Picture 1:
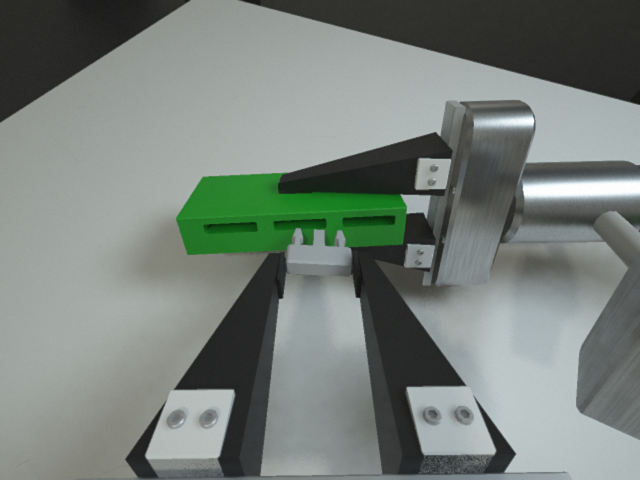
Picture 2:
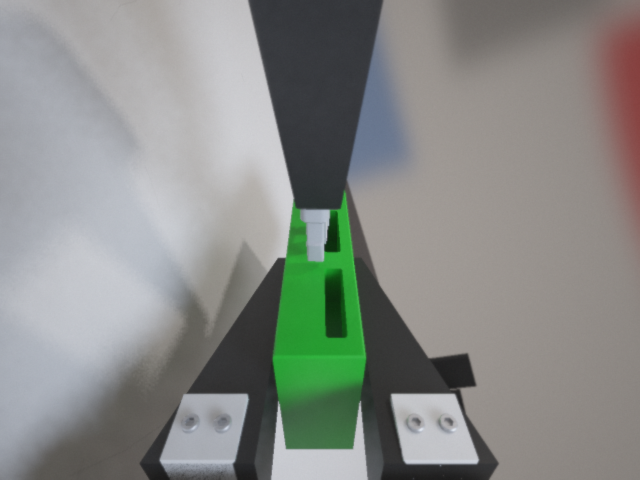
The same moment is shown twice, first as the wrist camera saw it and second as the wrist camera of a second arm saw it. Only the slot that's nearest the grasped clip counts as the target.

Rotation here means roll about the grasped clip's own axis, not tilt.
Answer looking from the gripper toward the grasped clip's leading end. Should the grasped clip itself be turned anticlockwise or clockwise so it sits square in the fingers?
Anticlockwise
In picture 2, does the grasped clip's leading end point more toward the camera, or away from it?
Away
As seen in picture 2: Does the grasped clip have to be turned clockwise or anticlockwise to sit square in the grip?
Anticlockwise
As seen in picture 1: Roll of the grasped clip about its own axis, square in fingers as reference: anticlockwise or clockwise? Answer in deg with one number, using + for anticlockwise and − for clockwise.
-4.3
